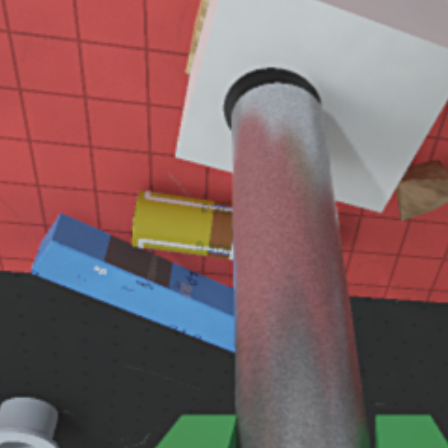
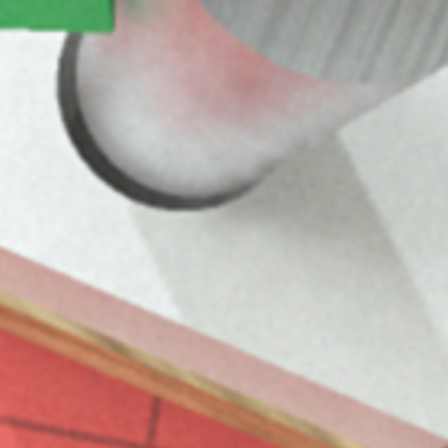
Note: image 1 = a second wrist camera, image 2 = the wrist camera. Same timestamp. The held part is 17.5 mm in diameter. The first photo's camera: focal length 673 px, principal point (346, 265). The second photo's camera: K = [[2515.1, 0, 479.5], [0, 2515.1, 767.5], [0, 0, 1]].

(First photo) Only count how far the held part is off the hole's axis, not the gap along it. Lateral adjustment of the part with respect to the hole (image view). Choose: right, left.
Left
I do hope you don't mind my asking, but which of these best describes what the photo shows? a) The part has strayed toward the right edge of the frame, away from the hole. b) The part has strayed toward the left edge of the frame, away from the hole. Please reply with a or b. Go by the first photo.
a
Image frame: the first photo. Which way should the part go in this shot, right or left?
It should go left.
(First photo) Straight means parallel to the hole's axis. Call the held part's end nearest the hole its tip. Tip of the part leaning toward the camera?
Yes
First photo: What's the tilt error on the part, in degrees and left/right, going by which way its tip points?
4° left
